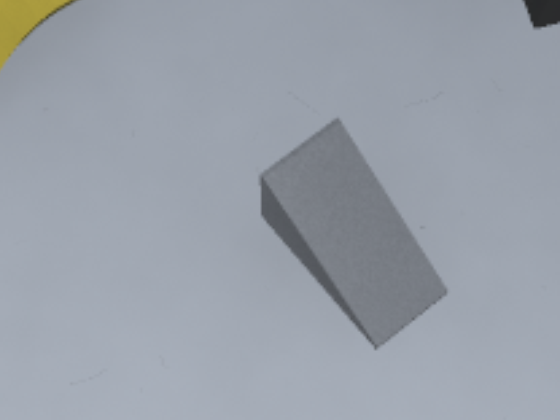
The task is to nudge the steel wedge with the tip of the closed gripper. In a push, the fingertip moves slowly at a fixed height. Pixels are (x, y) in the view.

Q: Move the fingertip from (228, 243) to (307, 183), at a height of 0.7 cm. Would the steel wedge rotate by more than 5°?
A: Yes
